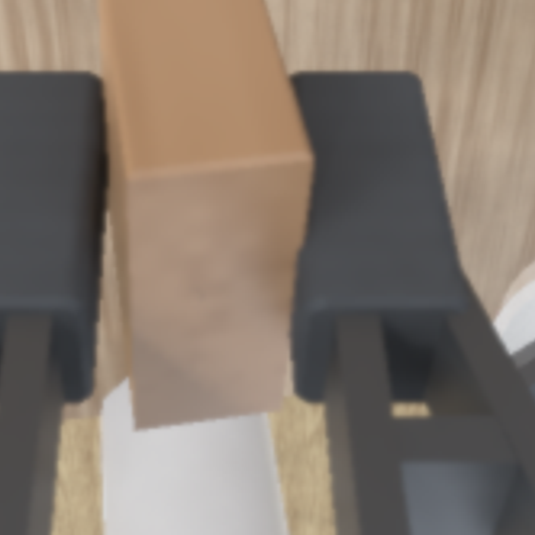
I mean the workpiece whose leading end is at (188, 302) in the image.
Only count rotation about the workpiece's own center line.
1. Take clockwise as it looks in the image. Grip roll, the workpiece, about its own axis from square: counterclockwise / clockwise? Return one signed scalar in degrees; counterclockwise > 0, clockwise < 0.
9
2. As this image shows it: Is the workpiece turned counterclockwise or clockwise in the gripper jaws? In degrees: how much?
9° counterclockwise
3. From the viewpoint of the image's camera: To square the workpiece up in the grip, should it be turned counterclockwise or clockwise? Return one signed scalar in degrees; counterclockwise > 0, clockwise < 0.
-9
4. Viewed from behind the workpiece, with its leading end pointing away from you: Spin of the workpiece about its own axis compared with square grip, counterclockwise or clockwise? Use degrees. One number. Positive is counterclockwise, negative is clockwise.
9
